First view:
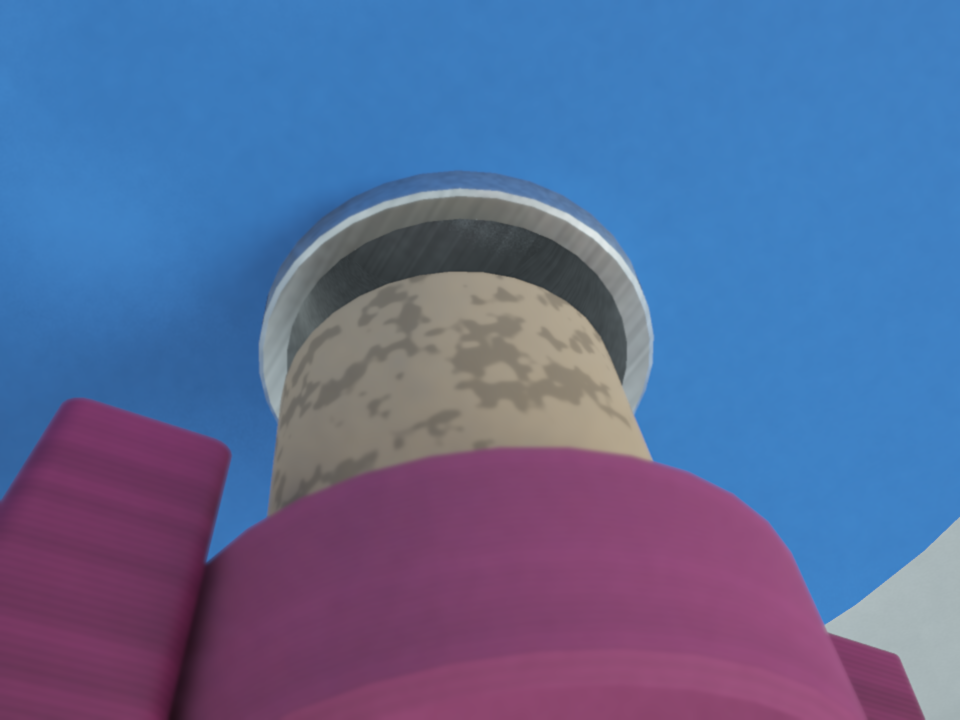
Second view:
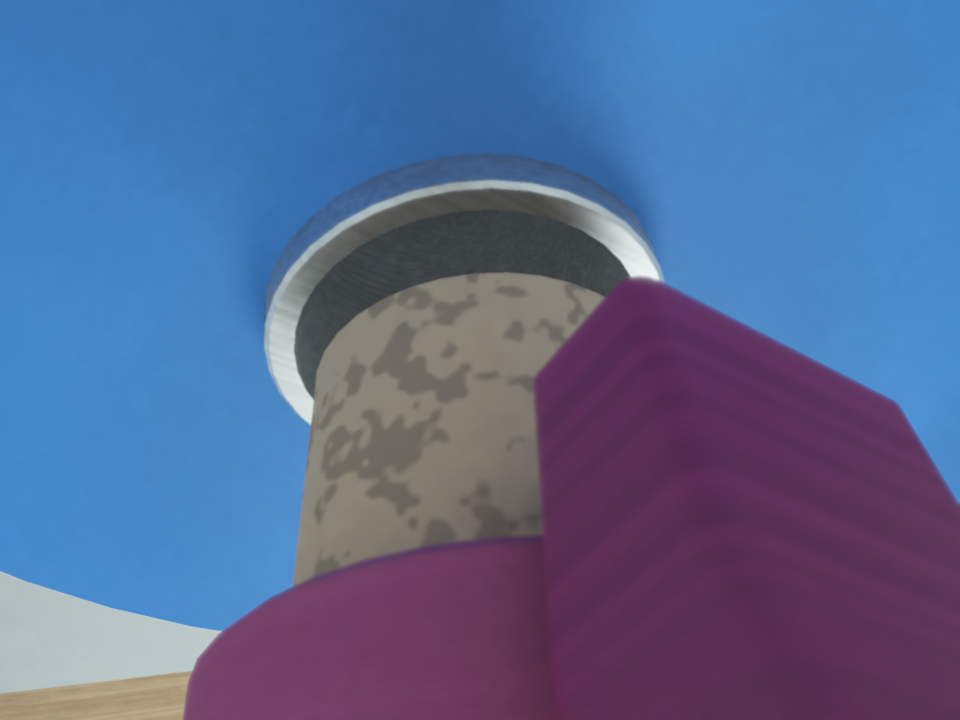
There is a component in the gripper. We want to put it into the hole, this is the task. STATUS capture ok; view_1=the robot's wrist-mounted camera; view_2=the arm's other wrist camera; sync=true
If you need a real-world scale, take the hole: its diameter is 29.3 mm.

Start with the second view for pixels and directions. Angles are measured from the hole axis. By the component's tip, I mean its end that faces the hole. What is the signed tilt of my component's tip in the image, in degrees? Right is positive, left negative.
4°

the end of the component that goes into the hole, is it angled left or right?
right

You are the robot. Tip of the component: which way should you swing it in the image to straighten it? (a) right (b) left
b

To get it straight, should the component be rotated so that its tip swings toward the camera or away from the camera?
Away from the camera

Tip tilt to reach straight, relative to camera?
2° away from the camera.

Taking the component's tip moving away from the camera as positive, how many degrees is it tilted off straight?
-2°

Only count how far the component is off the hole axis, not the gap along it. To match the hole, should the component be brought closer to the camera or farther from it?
Farther

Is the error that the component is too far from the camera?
No

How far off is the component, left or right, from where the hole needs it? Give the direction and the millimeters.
0.7 mm right

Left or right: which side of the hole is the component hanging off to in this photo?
right

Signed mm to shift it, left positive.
0.7 mm
